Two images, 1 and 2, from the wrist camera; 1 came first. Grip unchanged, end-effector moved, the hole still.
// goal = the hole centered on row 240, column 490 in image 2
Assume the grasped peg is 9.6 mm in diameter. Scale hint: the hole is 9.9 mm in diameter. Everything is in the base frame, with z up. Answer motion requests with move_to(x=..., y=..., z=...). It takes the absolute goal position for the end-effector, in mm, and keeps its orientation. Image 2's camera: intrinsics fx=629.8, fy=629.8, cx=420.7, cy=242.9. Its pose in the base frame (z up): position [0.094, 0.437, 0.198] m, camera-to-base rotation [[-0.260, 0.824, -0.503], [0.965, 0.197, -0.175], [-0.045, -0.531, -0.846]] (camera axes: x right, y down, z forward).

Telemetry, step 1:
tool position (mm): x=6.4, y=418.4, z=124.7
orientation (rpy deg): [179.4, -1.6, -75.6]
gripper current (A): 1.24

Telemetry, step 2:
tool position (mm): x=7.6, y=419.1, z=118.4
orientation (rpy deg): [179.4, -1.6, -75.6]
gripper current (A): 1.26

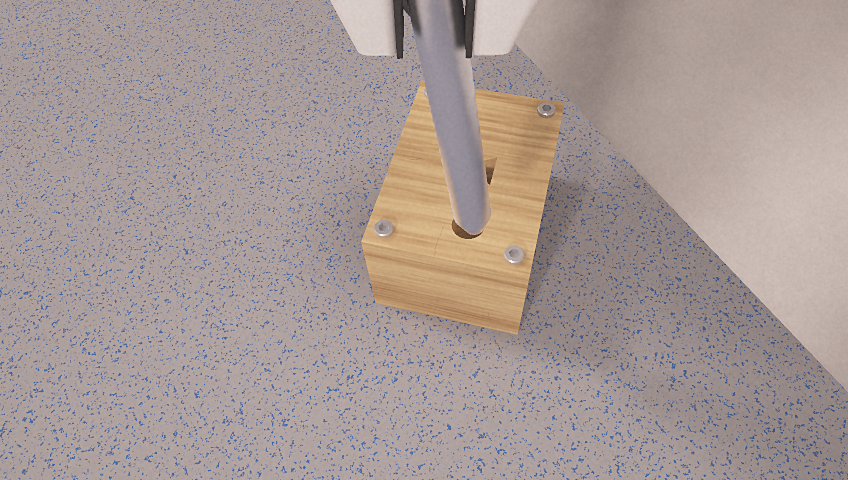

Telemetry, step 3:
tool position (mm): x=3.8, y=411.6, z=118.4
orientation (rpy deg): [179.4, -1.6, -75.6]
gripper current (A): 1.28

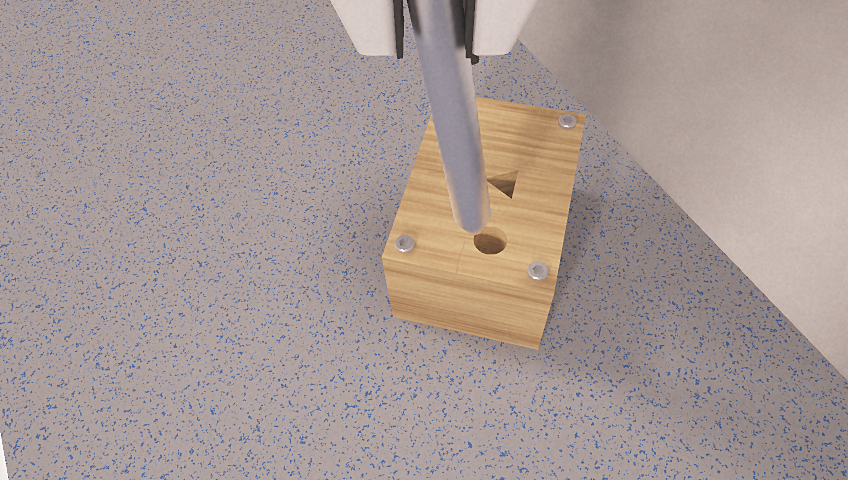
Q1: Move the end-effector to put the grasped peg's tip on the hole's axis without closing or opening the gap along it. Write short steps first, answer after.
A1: Now at x=3.8, y=411.6, z=118.4
Move by x=-9.2, y=3.2, z=0.0
x: 3.8 - 9.2 = -5.4
y: 411.6 + 3.2 = 414.8
z: 118.4 + 0.0 = 118.4
So: move_to(x=-5.4, y=414.8, z=118.4)

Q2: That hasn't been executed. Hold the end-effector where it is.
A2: move_to(x=3.8, y=411.6, z=118.4)

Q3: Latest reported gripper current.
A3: 1.28 A
